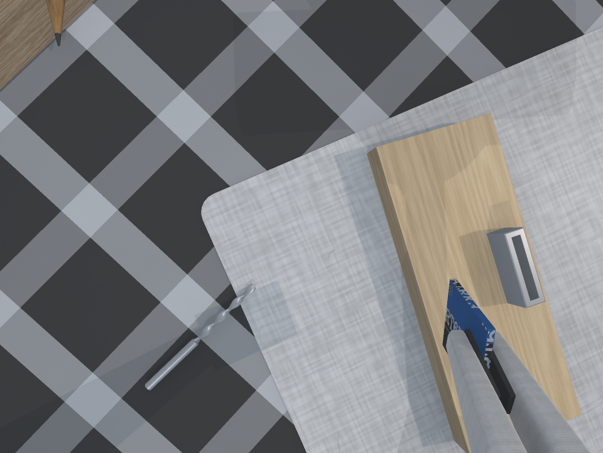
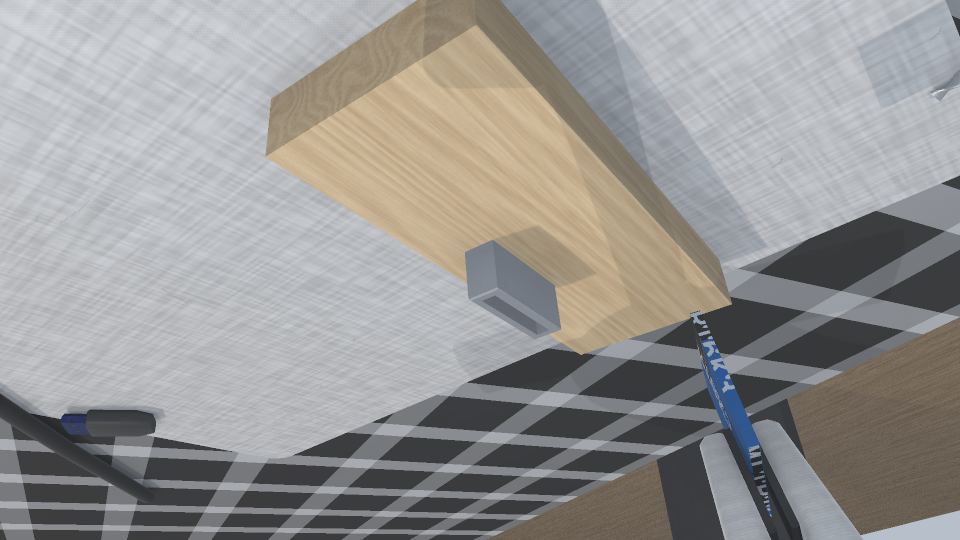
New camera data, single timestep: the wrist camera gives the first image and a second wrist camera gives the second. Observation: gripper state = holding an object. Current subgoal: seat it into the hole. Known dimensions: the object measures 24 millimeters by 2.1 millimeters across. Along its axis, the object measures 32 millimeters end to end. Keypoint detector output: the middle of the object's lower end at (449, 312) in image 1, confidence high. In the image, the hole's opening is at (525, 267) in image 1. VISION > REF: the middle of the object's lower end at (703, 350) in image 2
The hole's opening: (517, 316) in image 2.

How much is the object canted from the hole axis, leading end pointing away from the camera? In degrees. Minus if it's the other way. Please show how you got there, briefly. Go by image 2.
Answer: If it were straight, the object would be seen about 68° from end-on
It's seen about 50° from end-on
Its tail end leans 68 - 50 = 18° towards the camera, so its leading end points away from the camera
Answer: 18

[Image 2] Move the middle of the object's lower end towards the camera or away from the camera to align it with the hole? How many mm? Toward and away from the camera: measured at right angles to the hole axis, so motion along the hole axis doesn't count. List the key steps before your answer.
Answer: Image 2: leading end at (703, 350), hole at (517, 316)
Image 1: leading end at (449, 312), hole at (525, 267)
Let g be the gap along the axis, d the offset away from image 2's camera, and s the offset to the right in image 2
s ≈ 39.8 mm
In image 2 it looks 11.3 mm out along the axis: 0.89 g + 0.45 d - 0.06 s = 11.3
In image 1 it looks 17.6 mm across the axis (down is positive): -1.0 d + 0.03 s = 17.6
Solving: g = 23.7 mm, d = -16.4 mm
Answer: away, 16.4 mm

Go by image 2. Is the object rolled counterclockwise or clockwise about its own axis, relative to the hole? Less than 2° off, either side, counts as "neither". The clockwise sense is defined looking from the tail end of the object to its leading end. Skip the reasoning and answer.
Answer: clockwise
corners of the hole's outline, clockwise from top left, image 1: (511, 237), (520, 234), (539, 297), (530, 300)
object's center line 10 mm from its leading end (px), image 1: (458, 327)
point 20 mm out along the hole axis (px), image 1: (558, 271)
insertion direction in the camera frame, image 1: [-0.11, 0.02, 0.99]
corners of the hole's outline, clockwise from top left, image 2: (481, 300), (495, 295), (549, 330), (537, 334)
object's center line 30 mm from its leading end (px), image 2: (756, 474)
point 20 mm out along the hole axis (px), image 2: (526, 391)
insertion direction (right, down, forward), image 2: [-0.08, -0.86, 0.51]
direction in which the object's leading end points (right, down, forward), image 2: [-0.07, -0.64, 0.77]
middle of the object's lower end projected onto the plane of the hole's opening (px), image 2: (678, 254)
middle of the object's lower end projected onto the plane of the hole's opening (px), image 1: (423, 302)

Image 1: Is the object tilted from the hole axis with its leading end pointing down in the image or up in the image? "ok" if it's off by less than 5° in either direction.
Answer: up

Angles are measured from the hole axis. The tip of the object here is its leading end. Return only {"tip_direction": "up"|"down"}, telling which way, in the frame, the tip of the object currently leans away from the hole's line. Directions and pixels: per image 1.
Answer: {"tip_direction": "up"}
